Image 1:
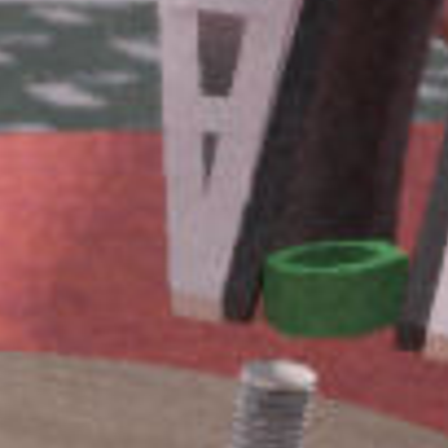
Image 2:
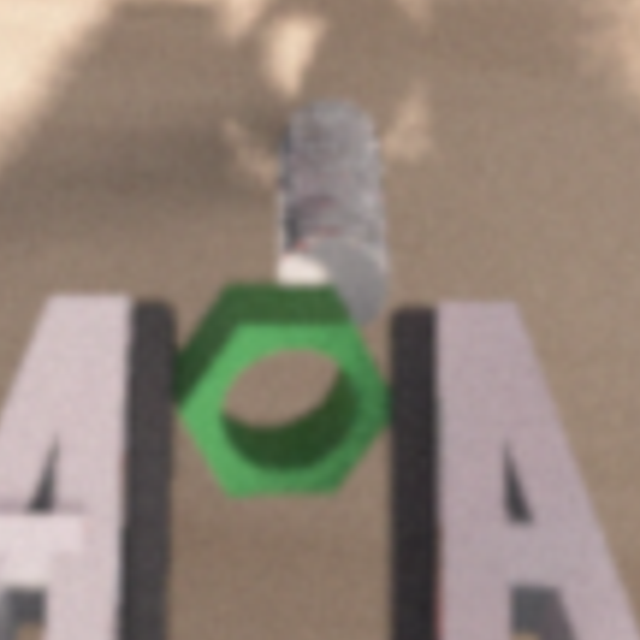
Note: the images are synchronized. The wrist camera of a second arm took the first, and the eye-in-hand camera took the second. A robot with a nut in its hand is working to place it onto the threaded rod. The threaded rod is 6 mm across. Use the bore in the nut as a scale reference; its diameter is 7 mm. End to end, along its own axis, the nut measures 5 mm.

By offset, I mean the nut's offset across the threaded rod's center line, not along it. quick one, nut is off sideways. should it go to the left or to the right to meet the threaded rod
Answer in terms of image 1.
to the left
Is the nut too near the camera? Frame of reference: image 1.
No
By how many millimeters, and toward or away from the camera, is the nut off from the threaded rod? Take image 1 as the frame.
2.3 mm away from the camera.
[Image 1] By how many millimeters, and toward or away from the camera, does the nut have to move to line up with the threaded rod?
2.3 mm toward the camera.
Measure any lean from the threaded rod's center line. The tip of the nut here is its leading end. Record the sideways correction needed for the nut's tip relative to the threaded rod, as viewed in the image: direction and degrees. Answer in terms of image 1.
Left, 11°
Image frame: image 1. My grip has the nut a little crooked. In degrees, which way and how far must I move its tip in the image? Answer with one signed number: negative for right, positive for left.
11°
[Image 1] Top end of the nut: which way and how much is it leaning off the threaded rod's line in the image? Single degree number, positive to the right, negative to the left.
-11°
